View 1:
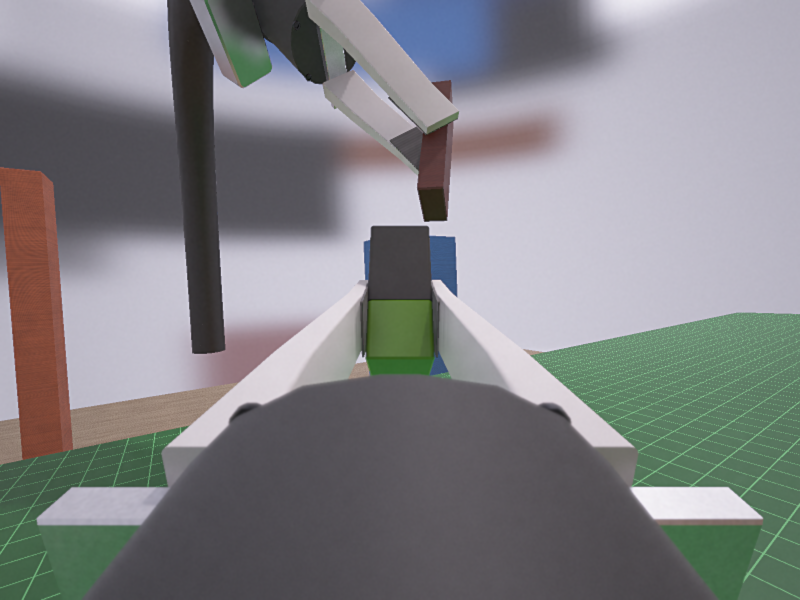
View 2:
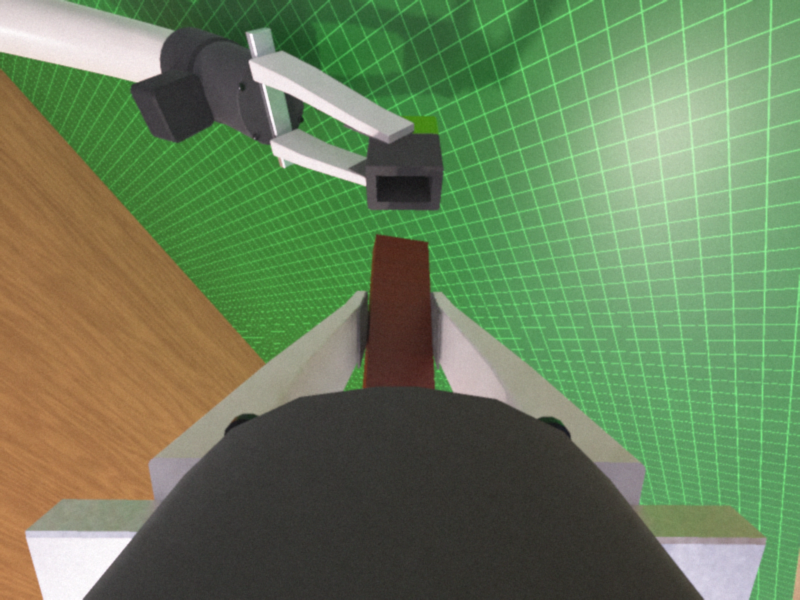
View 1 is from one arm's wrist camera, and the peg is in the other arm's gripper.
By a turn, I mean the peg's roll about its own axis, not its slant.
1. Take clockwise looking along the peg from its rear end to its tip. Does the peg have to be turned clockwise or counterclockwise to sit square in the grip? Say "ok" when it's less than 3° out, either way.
Counterclockwise

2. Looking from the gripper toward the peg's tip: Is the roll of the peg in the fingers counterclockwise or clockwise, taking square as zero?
Clockwise

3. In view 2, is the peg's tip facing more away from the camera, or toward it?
Away
